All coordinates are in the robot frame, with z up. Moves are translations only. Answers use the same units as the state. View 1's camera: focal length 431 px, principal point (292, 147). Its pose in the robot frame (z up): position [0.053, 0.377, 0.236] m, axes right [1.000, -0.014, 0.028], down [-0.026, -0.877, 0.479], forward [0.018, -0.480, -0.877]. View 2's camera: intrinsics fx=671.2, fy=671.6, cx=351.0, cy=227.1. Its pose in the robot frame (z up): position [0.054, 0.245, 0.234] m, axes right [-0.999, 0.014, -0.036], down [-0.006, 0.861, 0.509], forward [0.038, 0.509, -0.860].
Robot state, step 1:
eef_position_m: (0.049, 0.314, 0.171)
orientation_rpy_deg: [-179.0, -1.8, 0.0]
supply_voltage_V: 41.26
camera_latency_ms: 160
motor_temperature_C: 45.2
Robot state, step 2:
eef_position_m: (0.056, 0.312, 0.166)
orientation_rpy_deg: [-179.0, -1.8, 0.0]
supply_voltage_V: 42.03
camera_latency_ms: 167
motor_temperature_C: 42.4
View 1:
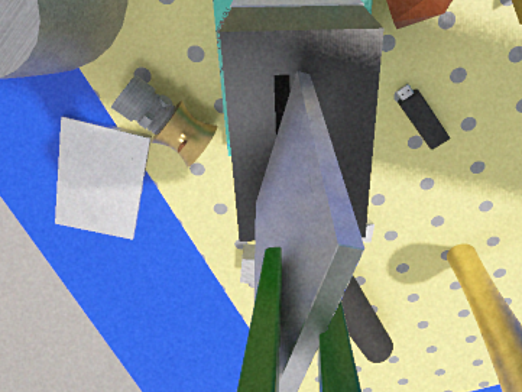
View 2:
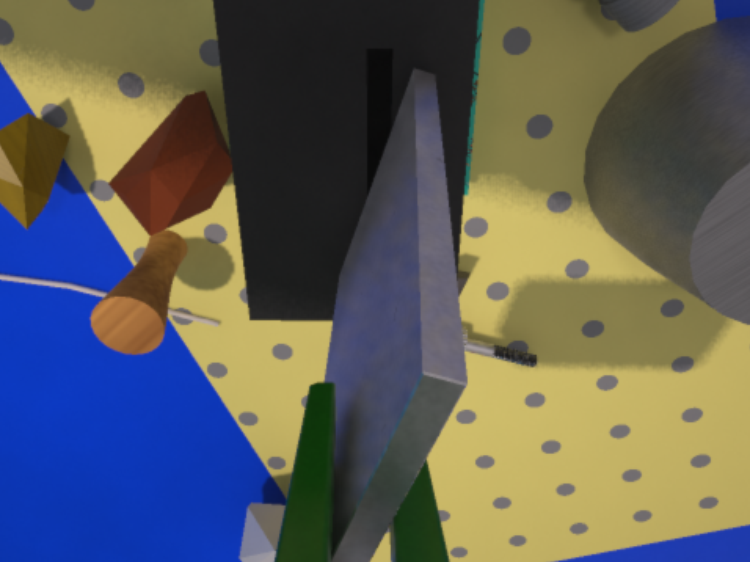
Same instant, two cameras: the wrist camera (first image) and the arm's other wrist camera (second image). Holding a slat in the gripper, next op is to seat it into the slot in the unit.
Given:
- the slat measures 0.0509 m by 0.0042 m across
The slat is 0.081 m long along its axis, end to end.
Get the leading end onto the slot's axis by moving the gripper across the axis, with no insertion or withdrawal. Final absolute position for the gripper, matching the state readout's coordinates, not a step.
(0.057, 0.310, 0.166)
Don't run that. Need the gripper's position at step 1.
(0.049, 0.314, 0.171)
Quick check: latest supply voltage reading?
42.03 V
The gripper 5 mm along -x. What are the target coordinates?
(0.051, 0.312, 0.166)
